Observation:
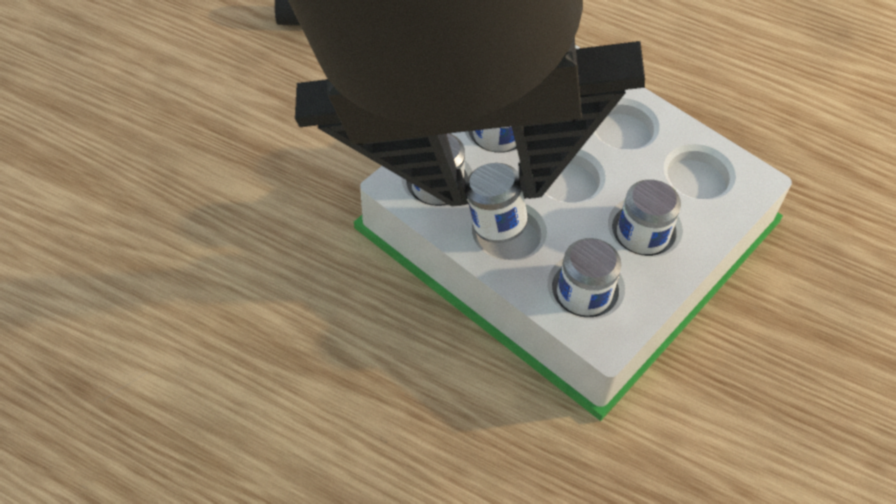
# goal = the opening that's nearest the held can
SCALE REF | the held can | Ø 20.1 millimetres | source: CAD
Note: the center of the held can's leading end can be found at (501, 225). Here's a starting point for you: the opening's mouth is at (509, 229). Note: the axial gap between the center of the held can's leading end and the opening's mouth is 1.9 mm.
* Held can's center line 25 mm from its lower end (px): (492, 180)
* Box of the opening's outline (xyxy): [476, 204, 541, 256]
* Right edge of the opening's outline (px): (541, 233)
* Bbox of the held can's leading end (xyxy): [480, 209, 522, 242]
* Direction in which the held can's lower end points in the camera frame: [0.18, 0.62, 0.77]
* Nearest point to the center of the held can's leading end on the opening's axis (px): (509, 227)
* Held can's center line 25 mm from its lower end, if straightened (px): (506, 184)
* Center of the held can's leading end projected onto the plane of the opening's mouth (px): (501, 228)
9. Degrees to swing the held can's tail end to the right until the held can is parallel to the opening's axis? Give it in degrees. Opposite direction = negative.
12
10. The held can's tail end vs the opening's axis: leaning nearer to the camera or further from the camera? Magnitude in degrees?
Further, 3 deg
